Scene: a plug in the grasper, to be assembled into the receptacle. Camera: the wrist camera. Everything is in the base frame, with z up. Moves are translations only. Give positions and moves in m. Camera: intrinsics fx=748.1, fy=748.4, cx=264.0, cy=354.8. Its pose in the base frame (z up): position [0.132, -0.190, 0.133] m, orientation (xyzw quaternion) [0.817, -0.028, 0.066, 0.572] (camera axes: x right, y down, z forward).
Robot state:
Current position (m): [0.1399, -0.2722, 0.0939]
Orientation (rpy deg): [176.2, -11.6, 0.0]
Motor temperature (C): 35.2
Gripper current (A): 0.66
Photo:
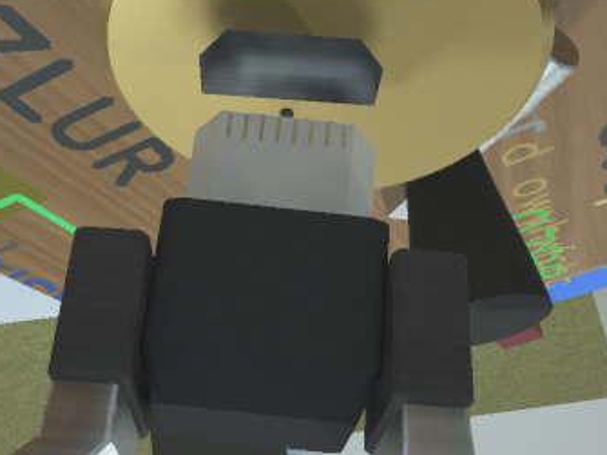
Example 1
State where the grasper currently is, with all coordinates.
[0.1399, -0.2722, 0.0939]
